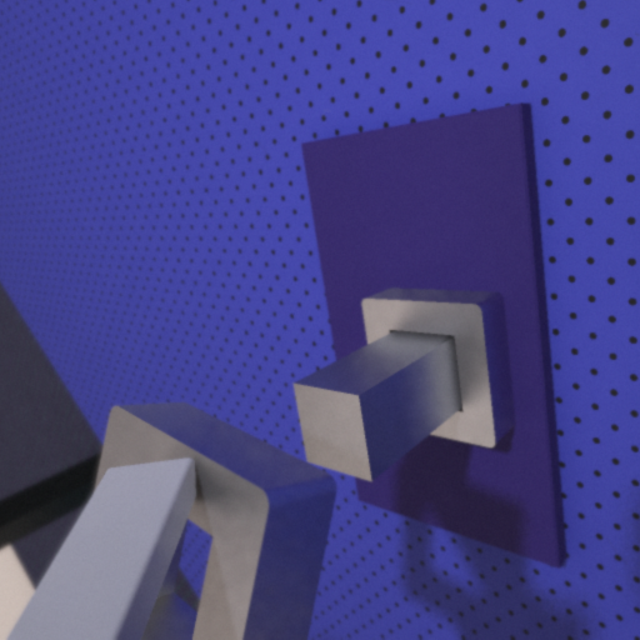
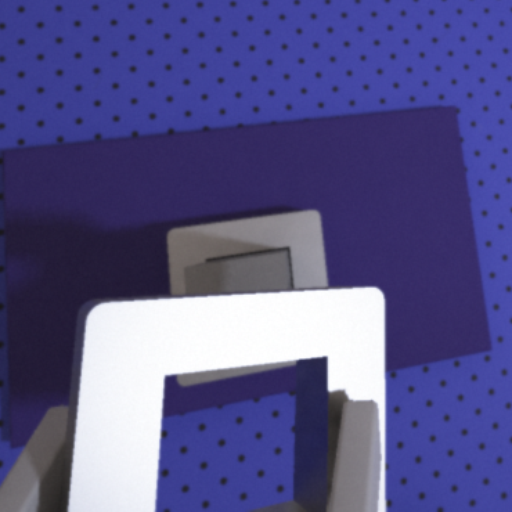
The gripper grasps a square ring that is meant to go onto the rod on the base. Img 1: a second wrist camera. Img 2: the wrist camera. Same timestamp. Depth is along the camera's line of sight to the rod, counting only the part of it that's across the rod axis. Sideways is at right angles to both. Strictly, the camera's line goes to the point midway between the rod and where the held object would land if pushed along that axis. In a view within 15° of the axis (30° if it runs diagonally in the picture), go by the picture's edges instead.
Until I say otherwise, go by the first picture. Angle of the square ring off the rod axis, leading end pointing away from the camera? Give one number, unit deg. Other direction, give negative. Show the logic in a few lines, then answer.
If it were straight, the square ring would be seen about 66° from end-on
It's seen about 54° from end-on
Its tail end leans 66 - 54 = 12° nearer to the camera, so its leading end points further from the camera
Answer: 12
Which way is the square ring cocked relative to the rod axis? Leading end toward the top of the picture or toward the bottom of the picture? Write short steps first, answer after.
Leading end at (225, 556)
10 mm back along its center line: (177, 572)
If it were straight, that would be at (177, 592)
The difference has a component of 16.9 px toward the top of the picture
At about 5.9 px/mm, that's 16.9 / 5.9 = 2.9 mm
Its tail end leans asin(2.9 / 10) = 17° that way, so its leading end points toward the bottom of the picture
Answer: Down
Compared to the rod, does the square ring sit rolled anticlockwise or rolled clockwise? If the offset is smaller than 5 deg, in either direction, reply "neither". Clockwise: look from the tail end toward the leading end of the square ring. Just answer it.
Clockwise
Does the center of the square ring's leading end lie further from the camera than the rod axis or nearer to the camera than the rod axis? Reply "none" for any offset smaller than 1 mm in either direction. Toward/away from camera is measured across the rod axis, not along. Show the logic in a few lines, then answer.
Leading end at (225, 556), rod at (331, 430)
Gap along the axis ≈ 46.3 mm
Pushed straight on, it lands at (377, 443)
Its miss has a component of 32.5 px nearer to the camera
Scale that way ≈ 2.48 px/mm
Offset = 32.5 / 2.48 = 13.1 mm
Answer: Nearer
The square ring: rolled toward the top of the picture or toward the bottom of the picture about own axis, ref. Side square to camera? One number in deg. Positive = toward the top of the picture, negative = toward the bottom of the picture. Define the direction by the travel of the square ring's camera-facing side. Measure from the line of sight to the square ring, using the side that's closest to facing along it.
-35
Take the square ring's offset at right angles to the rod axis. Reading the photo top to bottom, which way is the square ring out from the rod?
Toward the bottom
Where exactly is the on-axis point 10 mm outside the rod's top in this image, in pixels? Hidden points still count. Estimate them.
(304, 448)
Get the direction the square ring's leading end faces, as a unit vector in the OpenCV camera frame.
[0.58, 0.13, 0.80]
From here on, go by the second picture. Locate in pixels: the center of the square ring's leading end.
(222, 434)
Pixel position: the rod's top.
(239, 309)
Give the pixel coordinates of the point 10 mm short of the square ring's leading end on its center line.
(239, 447)
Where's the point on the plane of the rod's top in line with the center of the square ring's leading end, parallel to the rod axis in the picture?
(244, 377)
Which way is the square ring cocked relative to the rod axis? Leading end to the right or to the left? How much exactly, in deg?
21 deg left
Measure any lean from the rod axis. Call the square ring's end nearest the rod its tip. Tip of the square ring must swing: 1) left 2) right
2
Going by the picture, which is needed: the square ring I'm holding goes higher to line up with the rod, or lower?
higher
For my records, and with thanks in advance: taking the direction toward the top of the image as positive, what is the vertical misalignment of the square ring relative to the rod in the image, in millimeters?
-16.0 mm
